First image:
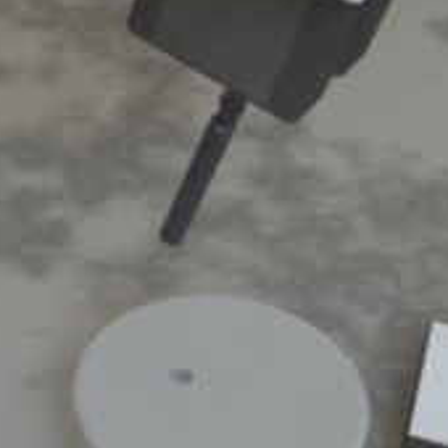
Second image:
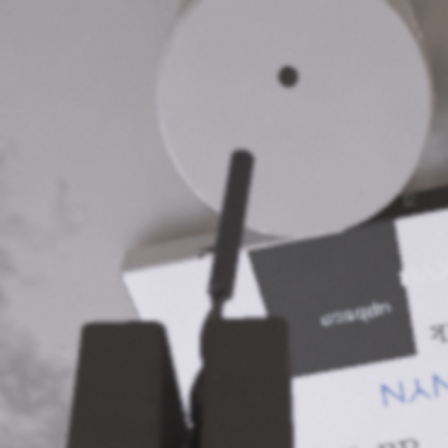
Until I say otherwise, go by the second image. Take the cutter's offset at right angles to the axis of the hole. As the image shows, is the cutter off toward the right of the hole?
No

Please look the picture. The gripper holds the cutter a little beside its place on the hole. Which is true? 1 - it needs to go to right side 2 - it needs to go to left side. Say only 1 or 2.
1

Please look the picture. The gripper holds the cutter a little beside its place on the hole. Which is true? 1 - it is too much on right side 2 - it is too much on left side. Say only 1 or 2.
2

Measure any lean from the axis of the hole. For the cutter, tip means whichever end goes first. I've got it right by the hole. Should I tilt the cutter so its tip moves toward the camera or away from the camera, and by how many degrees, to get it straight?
Tip away from the camera, 19°

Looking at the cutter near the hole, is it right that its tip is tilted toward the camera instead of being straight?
Yes

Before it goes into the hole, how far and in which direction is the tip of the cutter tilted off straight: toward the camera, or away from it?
19° toward the camera

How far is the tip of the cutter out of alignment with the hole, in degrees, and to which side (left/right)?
4 degrees, right
